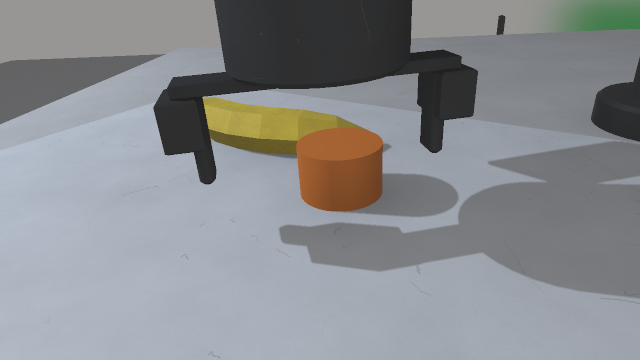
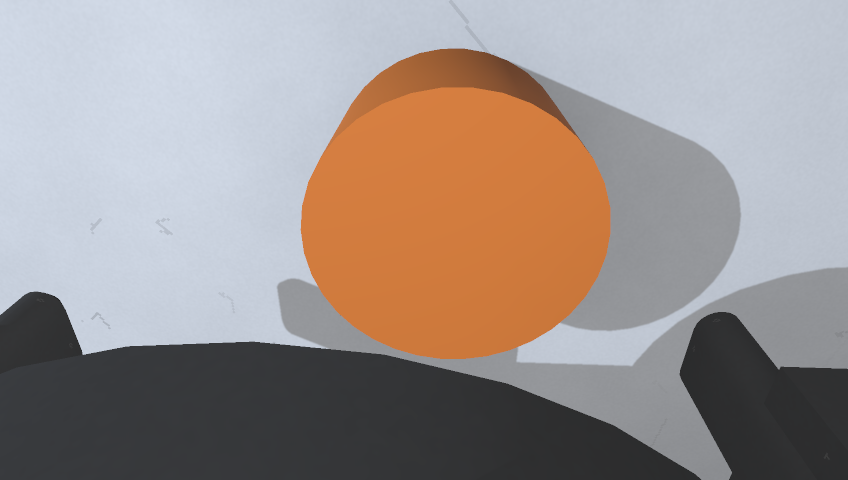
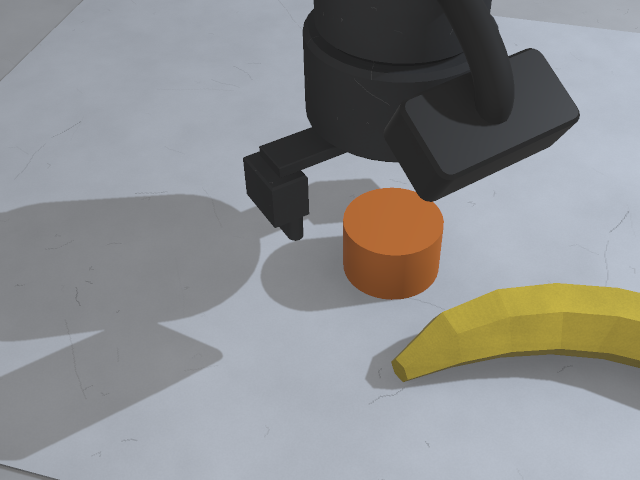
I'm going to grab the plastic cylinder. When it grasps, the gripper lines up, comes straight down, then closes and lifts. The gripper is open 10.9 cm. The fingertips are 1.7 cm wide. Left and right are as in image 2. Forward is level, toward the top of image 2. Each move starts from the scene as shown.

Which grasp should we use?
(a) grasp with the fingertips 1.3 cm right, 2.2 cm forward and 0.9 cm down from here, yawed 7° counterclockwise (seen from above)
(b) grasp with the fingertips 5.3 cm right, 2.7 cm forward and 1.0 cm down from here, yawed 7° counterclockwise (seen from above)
(a)

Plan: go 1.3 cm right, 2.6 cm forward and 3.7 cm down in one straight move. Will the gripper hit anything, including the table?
Yes

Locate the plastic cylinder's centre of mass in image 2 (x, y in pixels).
(452, 201)

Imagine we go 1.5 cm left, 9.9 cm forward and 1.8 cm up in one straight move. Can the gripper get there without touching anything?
Yes.

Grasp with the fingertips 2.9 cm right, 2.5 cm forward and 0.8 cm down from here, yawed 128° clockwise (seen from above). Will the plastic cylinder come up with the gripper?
Yes

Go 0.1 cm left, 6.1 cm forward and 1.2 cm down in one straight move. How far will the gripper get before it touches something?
All the way
